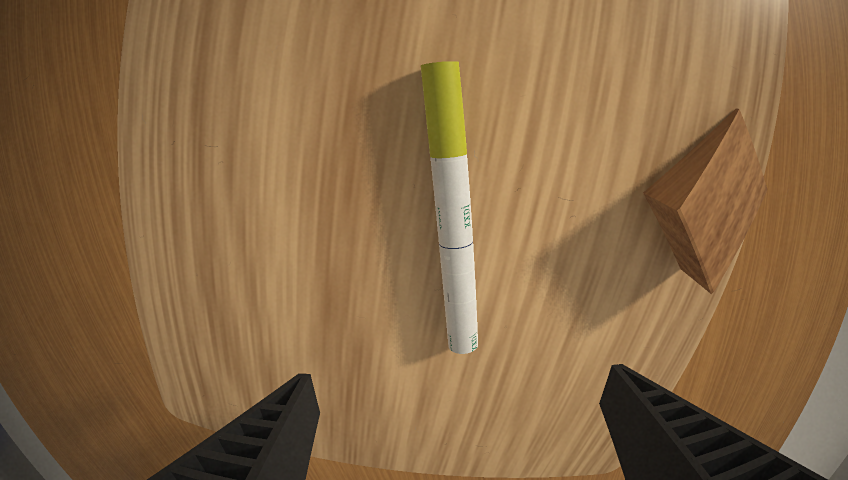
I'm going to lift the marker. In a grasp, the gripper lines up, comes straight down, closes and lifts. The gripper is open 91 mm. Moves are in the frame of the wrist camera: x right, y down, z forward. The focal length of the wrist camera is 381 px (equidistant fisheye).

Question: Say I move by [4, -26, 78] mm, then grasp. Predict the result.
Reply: It's held firmly, and lifts cleanly.

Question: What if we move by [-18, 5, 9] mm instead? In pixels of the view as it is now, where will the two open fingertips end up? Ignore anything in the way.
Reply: [273, 392] and [543, 393]

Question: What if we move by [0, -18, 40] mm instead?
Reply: [340, 313] and [565, 308]

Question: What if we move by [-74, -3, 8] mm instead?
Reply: [146, 354] and [373, 376]

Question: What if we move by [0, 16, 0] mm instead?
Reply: [319, 439] and [598, 429]
